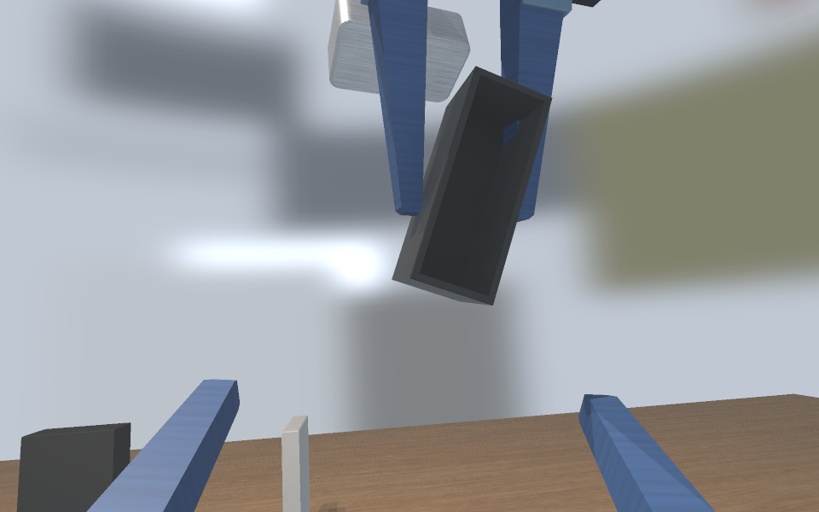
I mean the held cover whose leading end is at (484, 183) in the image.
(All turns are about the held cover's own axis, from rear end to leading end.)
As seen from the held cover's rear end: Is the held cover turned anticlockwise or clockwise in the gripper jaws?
anticlockwise
